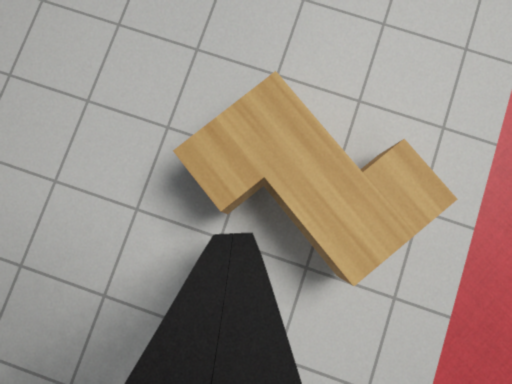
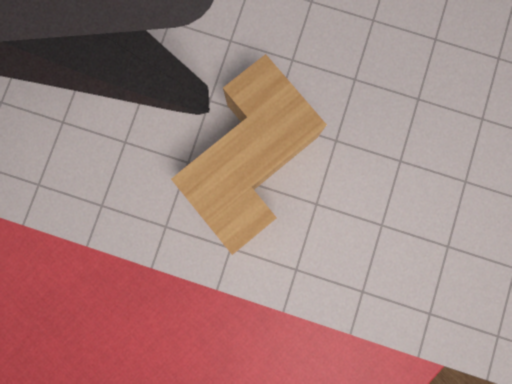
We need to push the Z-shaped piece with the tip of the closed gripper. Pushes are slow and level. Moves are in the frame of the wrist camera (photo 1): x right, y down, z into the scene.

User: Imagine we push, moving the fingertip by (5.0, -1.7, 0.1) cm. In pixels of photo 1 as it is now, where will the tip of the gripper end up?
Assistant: (364, 194)

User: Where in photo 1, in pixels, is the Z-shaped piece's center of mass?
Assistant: (308, 179)

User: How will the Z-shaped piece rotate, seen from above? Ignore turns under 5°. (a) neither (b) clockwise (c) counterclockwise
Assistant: c
